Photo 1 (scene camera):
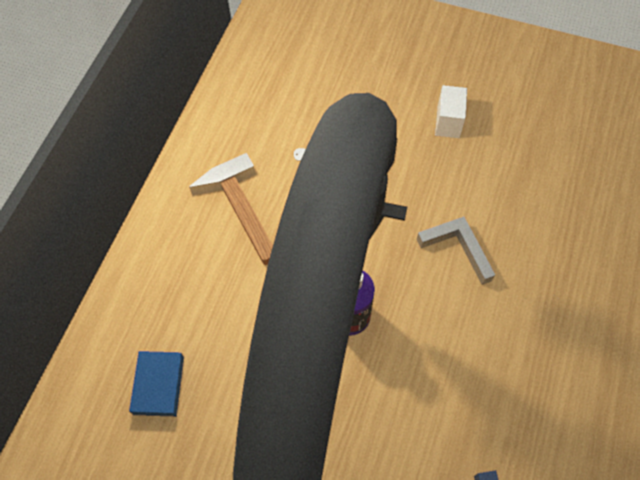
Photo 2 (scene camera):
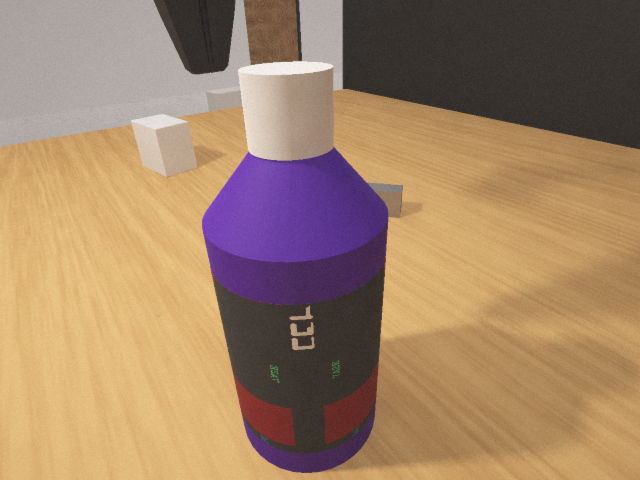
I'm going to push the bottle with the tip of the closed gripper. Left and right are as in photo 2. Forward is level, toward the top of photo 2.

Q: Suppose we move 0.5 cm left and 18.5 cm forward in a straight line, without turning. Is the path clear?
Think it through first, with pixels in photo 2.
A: Path of the gripper's tip: [208, 72] to [260, 38]
Height above the table: 15.3 cm to 15.3 cm
Nothing is in the way.
Answer: Yes
